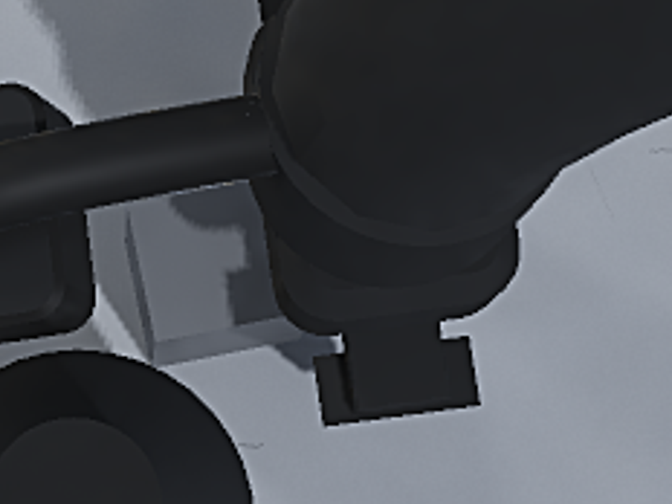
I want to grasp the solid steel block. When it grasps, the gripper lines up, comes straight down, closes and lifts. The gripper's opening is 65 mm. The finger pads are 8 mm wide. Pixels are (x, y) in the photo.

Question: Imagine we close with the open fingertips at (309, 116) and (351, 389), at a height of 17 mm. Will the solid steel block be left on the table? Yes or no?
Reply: Yes
